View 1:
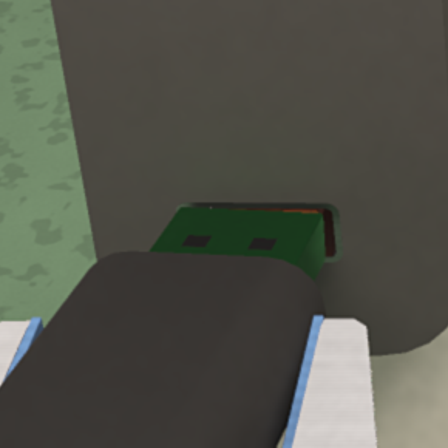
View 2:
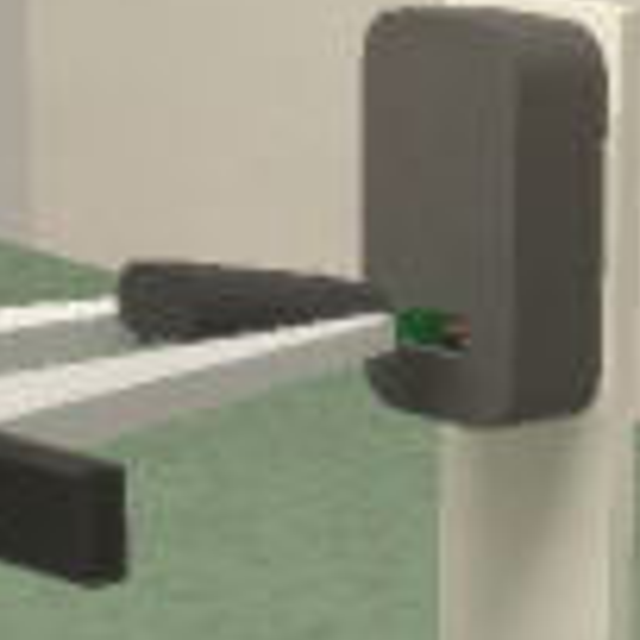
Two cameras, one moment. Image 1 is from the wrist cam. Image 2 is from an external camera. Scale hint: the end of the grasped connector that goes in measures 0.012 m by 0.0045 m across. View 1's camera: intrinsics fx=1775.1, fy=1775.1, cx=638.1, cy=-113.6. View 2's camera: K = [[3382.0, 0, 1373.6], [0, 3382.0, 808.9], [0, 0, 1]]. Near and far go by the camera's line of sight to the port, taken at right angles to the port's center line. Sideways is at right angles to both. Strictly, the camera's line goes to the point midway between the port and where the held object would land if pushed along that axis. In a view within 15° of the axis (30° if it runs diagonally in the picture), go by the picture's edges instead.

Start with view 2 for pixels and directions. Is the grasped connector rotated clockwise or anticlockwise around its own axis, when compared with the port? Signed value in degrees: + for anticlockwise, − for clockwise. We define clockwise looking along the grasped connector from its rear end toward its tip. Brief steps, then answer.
Across its tip, its midline runs from x=419, y=338 to x=422, y=307
Matched to the port, that would run from x=419, y=338 to x=422, y=307
So it's rolled about 0°
Answer: 0
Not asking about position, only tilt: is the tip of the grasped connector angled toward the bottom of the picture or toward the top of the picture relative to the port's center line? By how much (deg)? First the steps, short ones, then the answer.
Tip at x=421, y=322
30 mm back along its center line: x=245, y=308
If it were straight, that would be at x=253, y=344
The difference has a component of 36.2 px toward the top of the picture
At about 7.49 px/mm, that's 36.2 / 7.49 = 4.8 mm
Its rear end leans asin(4.8 / 30) = 9° that way, so its tip points toward the bottom of the picture
Answer: 9° down
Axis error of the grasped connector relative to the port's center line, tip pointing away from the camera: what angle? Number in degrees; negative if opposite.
-2
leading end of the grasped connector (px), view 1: x=252, y=233
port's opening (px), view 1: x=260, y=232
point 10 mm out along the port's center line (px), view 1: x=232, y=311
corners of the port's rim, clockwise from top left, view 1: x=181, y=207, x=332, y=208, x=337, y=256, x=189, y=255
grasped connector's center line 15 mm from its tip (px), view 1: x=192, y=331
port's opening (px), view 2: x=430, y=330
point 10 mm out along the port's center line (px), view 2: x=376, y=337
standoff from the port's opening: 1.7 mm
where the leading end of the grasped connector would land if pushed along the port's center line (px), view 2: x=430, y=321
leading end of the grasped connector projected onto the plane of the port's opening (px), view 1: x=257, y=220
